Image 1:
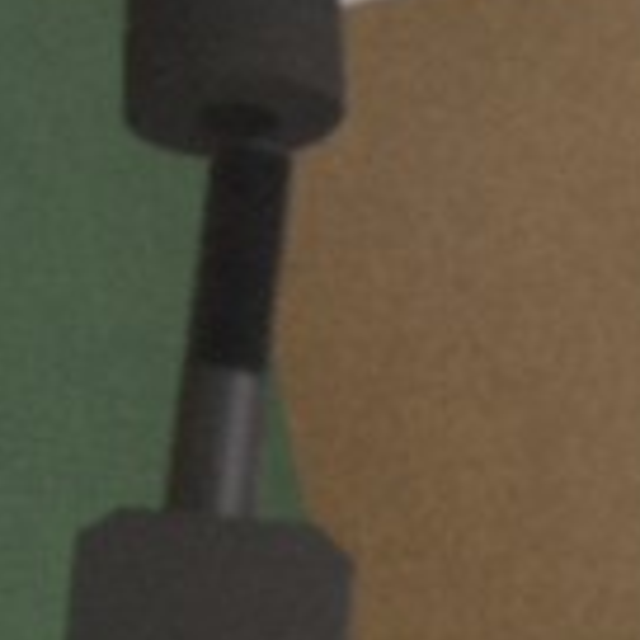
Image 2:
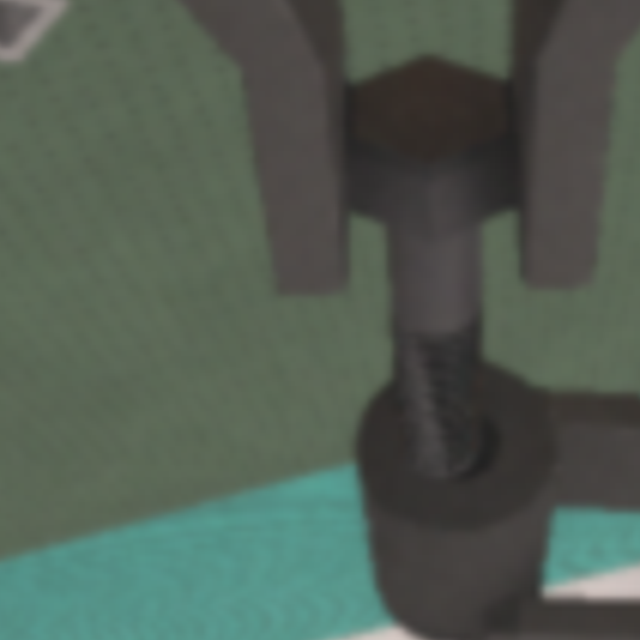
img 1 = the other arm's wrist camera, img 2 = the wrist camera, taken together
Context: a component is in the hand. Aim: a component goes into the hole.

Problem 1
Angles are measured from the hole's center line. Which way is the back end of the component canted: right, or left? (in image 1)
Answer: It's canted left.

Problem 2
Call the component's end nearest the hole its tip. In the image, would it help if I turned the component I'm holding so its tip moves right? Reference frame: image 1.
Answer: No

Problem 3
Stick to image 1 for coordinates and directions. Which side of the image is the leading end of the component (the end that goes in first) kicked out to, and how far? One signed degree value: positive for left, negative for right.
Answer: -8°

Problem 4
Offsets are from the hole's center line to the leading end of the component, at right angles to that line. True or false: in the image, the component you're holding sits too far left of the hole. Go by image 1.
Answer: False

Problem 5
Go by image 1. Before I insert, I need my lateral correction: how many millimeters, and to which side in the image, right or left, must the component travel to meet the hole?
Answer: 1.2 mm, left

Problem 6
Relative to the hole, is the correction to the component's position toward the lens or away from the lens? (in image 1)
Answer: Toward the lens

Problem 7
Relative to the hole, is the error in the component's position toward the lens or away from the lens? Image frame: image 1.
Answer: Away from the lens
